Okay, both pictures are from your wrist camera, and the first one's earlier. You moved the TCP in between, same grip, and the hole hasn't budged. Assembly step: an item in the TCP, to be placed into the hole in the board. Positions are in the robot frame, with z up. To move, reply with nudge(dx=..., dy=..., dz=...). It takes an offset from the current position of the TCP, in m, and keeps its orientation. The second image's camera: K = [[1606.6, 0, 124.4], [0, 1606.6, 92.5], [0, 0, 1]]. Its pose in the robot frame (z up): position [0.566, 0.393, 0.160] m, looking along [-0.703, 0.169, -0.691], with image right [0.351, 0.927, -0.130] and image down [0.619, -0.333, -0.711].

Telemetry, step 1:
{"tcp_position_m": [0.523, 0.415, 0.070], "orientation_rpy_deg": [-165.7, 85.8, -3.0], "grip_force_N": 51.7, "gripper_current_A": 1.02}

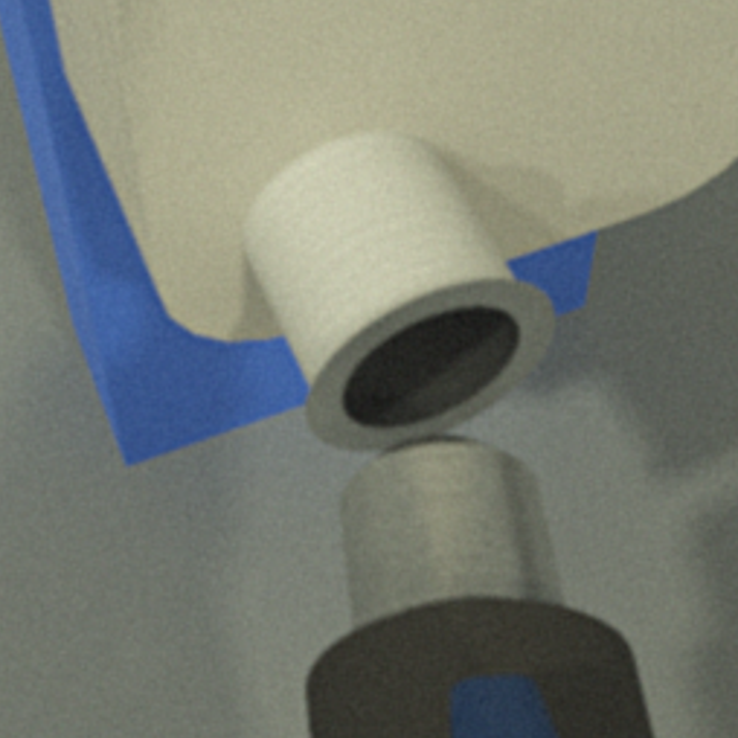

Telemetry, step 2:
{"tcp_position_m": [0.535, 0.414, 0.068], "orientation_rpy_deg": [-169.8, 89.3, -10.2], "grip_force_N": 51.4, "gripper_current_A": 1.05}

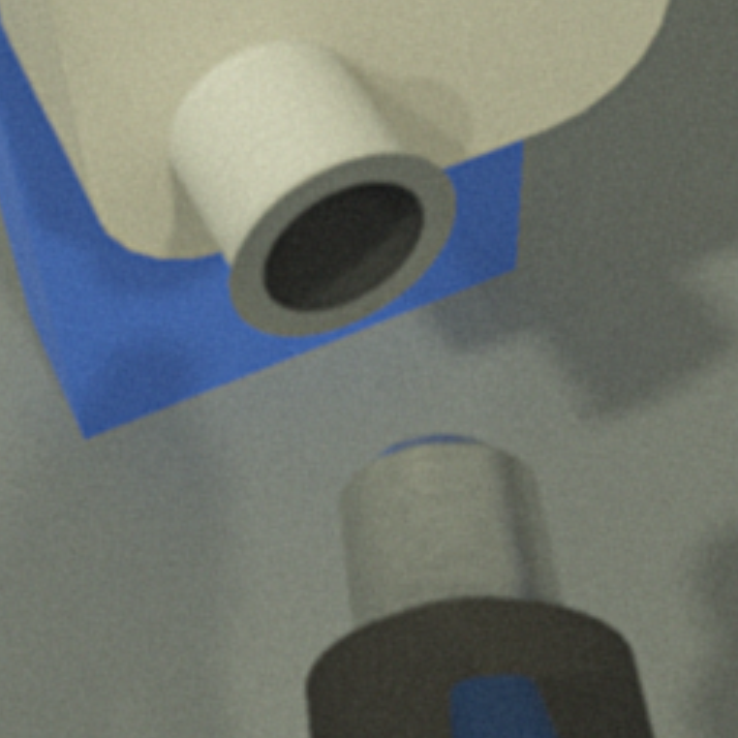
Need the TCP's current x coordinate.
0.535 m
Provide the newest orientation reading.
[-169.8, 89.3, -10.2]
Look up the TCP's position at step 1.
[0.523, 0.415, 0.070]
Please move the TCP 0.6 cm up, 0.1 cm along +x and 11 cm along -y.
nudge(dx=0.001, dy=-0.110, dz=0.006)
